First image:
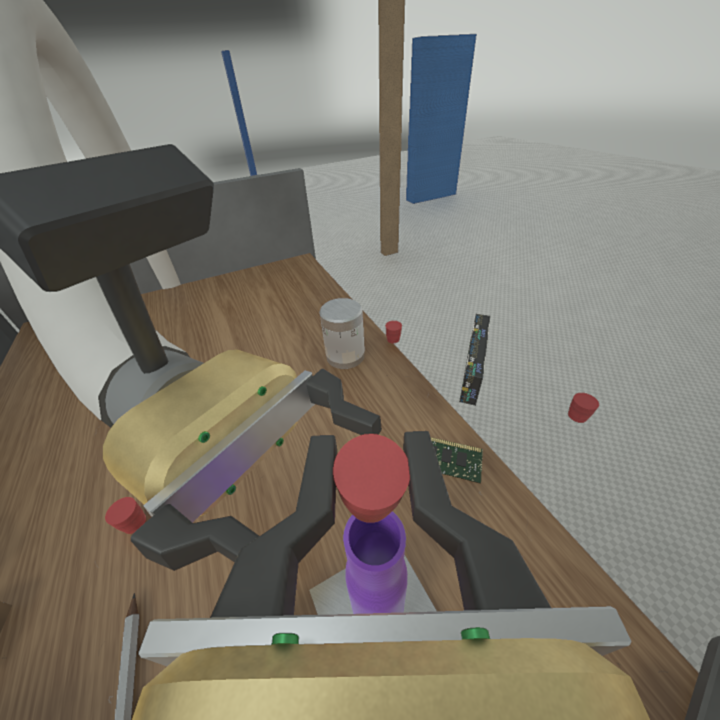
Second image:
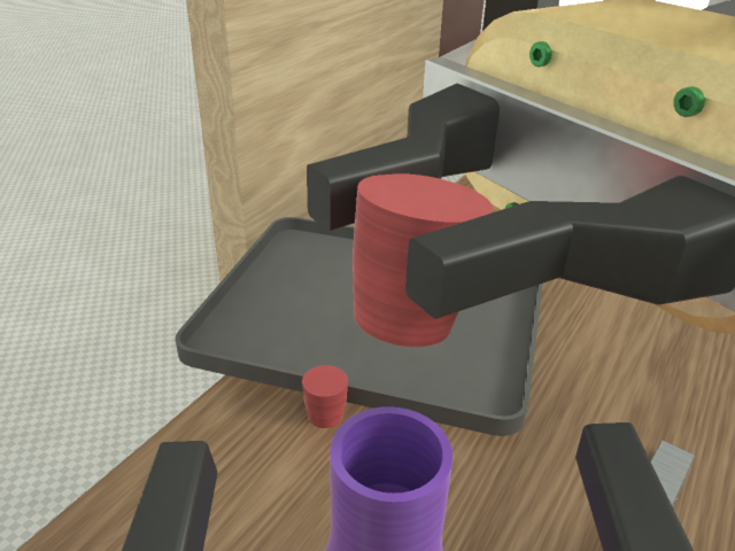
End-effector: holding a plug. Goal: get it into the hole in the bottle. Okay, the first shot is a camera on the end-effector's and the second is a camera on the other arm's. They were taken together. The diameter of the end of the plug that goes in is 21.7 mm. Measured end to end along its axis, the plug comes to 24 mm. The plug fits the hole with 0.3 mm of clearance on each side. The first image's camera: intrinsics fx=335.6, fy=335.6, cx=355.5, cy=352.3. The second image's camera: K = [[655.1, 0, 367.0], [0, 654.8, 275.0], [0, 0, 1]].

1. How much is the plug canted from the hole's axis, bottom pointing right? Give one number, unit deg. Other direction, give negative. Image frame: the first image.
-2
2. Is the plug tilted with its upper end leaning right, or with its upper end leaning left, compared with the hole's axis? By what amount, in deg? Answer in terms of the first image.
Right, 2°
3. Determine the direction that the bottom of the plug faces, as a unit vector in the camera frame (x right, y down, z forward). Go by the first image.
[0.01, 0.64, 0.76]
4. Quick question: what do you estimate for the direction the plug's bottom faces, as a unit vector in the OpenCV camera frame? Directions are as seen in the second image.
[-0.14, 0.89, 0.43]
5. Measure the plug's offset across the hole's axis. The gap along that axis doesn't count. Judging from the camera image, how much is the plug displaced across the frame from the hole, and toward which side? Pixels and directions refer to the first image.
1 mm toward the left
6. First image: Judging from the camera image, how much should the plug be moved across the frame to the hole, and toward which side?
1 mm toward the right
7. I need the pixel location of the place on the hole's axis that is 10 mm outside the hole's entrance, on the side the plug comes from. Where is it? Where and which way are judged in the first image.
[374, 526]
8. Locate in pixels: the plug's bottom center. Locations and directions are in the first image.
[369, 495]
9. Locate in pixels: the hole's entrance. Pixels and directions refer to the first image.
[374, 536]
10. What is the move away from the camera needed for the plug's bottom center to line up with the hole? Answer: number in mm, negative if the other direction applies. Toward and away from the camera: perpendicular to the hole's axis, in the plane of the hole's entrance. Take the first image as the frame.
0
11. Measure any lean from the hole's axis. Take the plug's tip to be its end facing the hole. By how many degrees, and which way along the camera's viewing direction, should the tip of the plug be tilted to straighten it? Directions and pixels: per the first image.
9° toward the camera
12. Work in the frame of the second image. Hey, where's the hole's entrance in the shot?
[391, 450]
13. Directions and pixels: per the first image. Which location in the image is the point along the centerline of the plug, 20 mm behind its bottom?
[371, 474]
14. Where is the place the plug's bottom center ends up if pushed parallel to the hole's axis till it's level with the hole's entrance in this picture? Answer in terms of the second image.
[393, 453]
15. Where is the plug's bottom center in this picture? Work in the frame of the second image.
[402, 320]
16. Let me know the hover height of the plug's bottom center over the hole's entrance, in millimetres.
36 mm
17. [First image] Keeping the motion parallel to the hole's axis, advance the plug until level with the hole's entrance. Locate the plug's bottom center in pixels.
[372, 535]
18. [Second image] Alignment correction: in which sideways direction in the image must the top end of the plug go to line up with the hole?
Left
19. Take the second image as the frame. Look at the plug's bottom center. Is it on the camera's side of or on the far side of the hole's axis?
Camera's side
